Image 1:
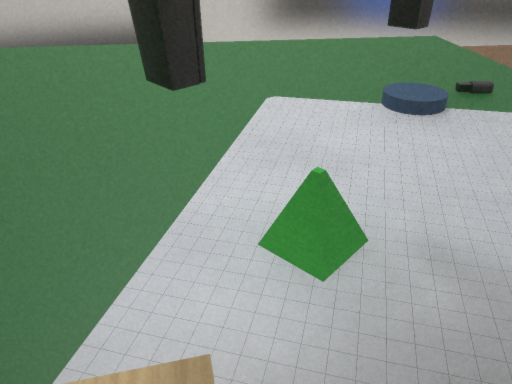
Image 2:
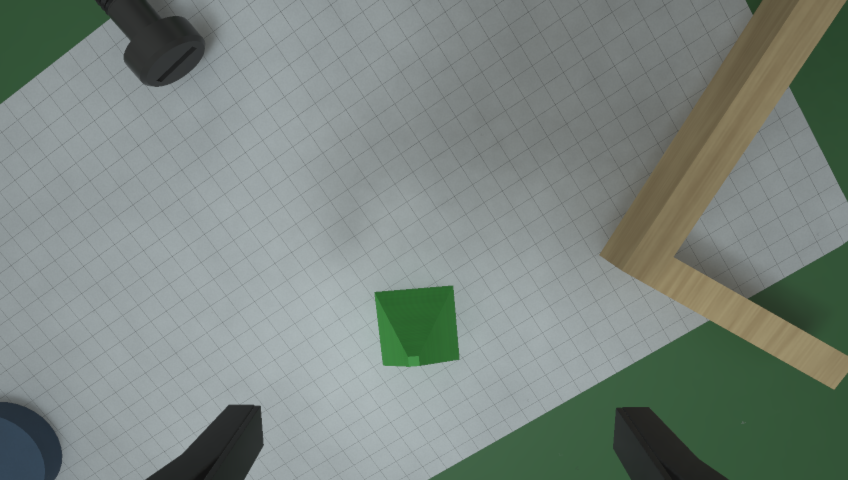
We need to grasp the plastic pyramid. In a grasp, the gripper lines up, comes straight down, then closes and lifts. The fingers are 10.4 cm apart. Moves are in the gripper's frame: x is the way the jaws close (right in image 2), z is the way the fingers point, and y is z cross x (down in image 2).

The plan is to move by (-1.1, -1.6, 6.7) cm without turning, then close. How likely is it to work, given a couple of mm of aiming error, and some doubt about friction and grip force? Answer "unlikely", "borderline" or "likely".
unlikely

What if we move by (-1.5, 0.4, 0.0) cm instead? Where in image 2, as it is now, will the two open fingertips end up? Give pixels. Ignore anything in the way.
(214, 437) and (561, 440)

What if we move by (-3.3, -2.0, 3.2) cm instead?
(197, 322) and (489, 323)
